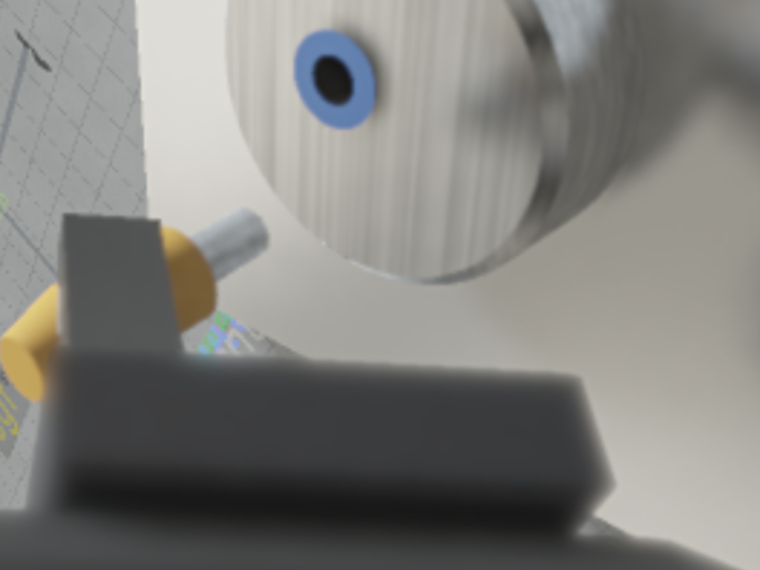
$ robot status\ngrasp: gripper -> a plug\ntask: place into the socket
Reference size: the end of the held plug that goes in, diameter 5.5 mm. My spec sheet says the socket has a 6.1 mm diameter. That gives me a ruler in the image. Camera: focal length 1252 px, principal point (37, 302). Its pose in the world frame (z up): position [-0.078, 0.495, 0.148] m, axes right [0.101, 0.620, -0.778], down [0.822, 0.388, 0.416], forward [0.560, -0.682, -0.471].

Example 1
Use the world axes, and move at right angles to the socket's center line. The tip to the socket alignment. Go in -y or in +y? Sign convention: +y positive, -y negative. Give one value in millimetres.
-4.3
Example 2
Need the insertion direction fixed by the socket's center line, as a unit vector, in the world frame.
[0.00, 0.00, -1.00]
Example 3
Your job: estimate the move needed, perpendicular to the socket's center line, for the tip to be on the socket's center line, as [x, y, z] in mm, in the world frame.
[-9.7, -4.3, 0.0]
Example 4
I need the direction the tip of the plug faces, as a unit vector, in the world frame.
[-0.04, 0.00, -1.00]
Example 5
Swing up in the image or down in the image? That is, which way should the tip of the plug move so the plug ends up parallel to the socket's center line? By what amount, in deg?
down, 2 deg
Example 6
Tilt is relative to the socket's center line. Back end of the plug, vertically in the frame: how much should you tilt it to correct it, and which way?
2°, up
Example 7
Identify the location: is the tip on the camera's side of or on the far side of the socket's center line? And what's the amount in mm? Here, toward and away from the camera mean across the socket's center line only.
far side, 2.7 mm
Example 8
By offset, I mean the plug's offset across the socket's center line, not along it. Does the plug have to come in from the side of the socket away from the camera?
Yes
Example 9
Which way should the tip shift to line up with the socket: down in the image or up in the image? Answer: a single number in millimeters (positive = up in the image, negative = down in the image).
10.2
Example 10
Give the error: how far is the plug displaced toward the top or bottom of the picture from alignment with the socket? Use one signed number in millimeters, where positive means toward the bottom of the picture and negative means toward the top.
+10.2 mm
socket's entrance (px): (333, 80)
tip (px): (255, 228)
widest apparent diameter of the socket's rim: 55 px
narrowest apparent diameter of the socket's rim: 40 px
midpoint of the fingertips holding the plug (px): (97, 280)
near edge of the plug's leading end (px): (265, 223)
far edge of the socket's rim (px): (316, 90)
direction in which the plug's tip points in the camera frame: [0.78, -0.45, 0.44]
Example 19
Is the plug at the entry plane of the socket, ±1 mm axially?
no
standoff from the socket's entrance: 16.9 mm
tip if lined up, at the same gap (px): (224, 134)
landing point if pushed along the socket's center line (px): (360, 169)
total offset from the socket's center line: 10.6 mm
